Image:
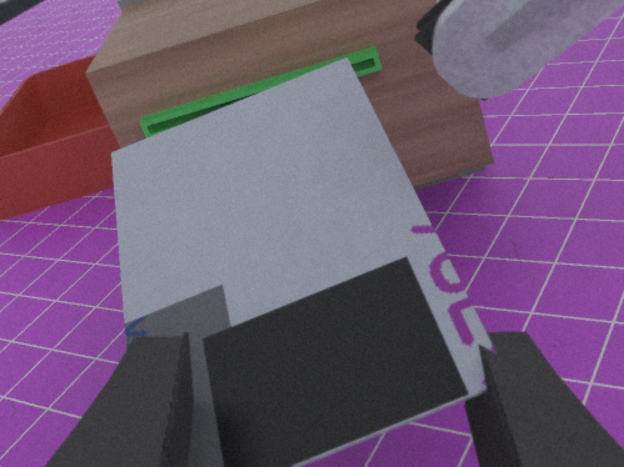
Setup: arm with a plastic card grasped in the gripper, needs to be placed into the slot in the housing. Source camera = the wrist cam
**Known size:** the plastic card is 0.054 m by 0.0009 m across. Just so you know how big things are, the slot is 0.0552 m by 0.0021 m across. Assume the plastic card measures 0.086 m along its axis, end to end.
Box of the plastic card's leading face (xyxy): [117, 59, 342, 152]
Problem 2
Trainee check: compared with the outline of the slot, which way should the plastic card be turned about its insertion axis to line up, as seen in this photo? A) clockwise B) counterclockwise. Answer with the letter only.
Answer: A
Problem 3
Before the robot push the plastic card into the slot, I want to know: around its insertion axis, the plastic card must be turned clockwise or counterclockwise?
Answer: Clockwise
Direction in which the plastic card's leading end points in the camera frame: [-0.24, -0.61, 0.76]
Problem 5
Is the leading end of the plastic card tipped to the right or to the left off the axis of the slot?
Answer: Left
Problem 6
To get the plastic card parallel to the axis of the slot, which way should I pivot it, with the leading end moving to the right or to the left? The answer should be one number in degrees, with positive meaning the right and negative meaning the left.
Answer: 13
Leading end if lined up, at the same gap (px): x=257, y=124
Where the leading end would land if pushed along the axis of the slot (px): x=234, y=79
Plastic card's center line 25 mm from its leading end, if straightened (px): x=220, y=159
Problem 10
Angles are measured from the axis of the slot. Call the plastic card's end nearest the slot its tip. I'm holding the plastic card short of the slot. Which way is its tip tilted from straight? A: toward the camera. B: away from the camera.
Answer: A
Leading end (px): x=229, y=106
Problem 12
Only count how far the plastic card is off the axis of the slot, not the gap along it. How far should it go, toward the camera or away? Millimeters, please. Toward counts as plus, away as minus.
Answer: -3.4 mm
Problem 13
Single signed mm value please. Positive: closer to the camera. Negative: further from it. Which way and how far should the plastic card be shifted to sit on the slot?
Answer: -3.4
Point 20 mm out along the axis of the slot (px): x=256, y=133
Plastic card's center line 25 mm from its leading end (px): x=249, y=178
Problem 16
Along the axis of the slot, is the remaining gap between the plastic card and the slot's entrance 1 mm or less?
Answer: No
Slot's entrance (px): x=259, y=96
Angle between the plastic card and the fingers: 16 degrees
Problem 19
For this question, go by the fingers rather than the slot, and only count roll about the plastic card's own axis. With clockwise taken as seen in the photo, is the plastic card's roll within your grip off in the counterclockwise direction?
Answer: Yes
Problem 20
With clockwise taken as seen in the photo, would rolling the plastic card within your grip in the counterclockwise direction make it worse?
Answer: Yes
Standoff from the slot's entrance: 15.4 mm
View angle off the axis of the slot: 23 degrees
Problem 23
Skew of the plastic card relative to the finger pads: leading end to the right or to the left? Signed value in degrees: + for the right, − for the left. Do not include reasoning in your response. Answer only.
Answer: -12
